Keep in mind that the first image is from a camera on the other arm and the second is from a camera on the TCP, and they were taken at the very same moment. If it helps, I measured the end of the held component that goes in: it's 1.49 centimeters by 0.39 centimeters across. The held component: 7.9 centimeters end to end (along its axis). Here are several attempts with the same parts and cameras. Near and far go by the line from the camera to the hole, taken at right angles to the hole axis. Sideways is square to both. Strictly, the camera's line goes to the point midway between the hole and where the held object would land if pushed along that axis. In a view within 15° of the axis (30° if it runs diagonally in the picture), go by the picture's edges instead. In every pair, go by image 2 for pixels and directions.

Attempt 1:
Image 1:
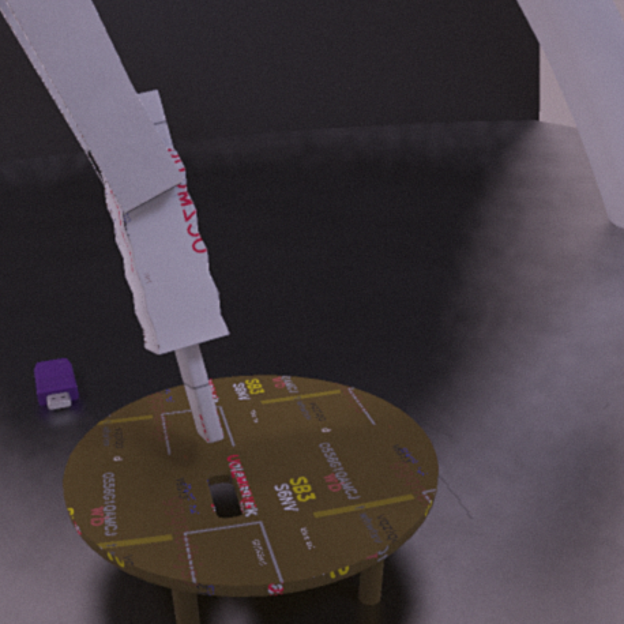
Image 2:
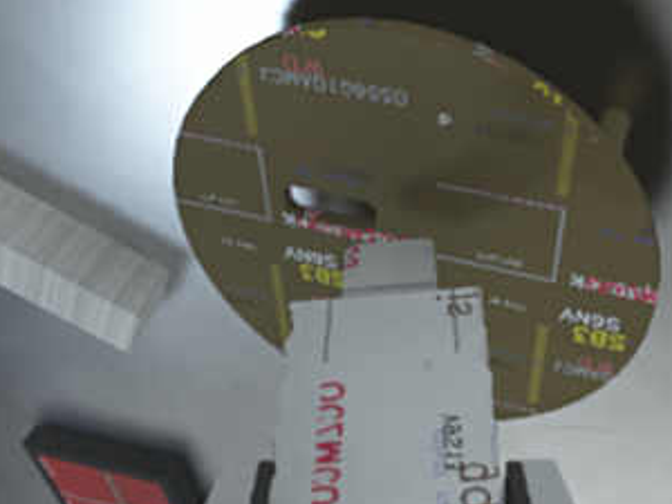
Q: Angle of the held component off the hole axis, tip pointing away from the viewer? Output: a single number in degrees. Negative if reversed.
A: +16
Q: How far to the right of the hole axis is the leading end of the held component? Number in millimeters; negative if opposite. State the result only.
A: +12
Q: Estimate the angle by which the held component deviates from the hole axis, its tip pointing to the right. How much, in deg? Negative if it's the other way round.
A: -13
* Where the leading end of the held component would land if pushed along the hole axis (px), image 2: (404, 222)

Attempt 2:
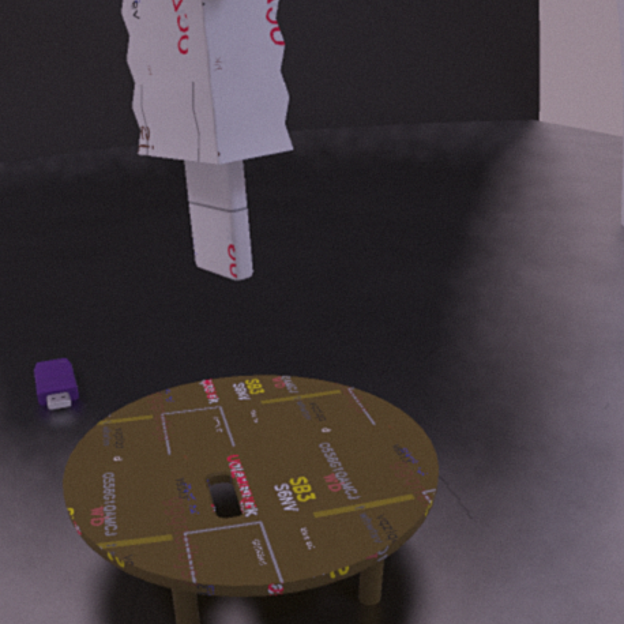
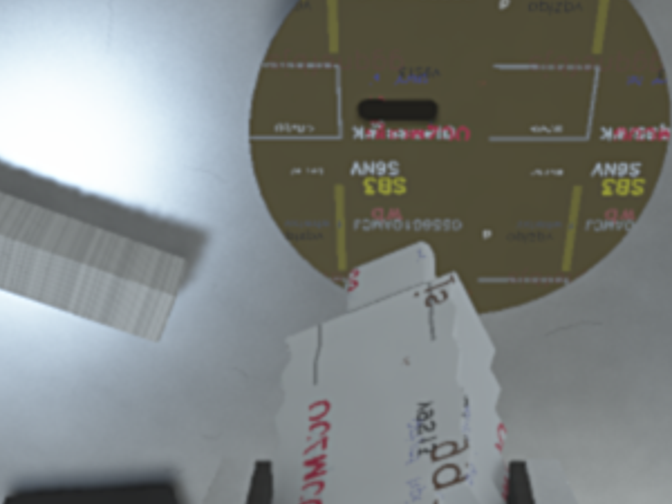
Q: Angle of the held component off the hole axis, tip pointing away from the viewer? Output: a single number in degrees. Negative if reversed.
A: +2
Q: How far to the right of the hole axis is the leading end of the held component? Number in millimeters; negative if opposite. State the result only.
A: -1
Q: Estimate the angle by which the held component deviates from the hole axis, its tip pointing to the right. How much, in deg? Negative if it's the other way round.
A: 0
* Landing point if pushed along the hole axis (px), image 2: (391, 125)
